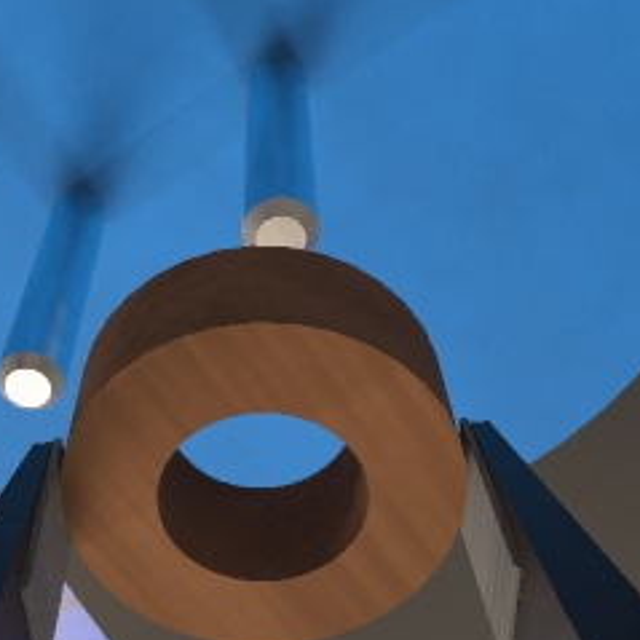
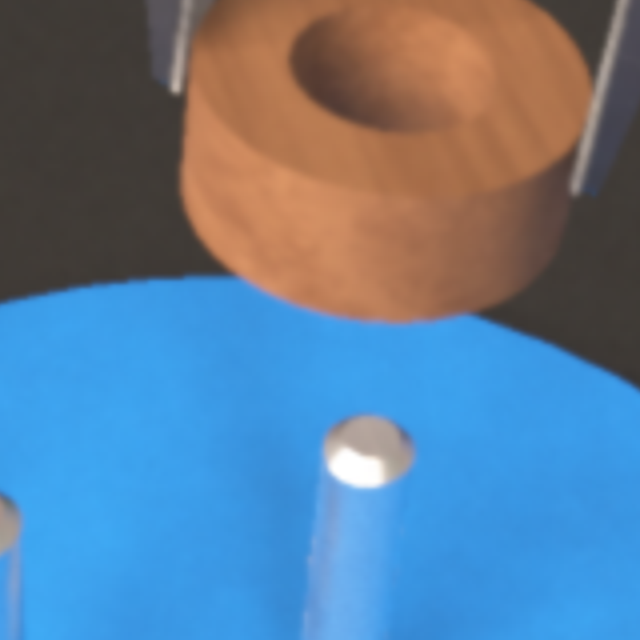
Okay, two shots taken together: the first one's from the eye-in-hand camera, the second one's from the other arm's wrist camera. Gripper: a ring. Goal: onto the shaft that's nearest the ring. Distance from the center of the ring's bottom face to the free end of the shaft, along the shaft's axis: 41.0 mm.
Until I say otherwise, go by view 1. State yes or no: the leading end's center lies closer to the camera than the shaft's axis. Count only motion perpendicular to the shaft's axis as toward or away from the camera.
no
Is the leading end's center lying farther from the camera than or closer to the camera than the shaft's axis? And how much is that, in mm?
farther, 1.4 mm
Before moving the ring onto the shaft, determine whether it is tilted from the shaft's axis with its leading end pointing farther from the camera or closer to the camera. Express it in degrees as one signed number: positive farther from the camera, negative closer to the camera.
2
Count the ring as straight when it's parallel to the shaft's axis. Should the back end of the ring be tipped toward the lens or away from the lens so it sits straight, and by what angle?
Away from the lens, 2°
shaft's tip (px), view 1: (280, 239)
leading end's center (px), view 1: (260, 412)
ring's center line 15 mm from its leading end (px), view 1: (262, 489)
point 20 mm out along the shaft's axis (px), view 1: (282, 309)
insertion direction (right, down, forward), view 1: [0.03, -0.63, 0.78]
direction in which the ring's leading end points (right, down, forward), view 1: [0.02, -0.60, 0.80]
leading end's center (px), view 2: (375, 191)
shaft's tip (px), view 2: (370, 438)
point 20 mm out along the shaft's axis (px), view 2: (385, 323)
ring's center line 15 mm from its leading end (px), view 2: (391, 83)
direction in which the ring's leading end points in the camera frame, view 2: [-0.16, 0.78, 0.61]
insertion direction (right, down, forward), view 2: [-0.13, 0.76, 0.64]
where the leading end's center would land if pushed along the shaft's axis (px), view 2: (345, 441)
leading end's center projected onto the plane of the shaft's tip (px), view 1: (261, 249)
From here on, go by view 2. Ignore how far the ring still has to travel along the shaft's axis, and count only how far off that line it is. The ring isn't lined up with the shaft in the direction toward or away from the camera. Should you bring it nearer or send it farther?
Farther
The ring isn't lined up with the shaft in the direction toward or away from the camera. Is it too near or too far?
Too near
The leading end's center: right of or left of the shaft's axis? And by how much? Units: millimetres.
left, 3.0 mm
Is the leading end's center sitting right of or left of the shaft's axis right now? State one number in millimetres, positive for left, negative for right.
3.0
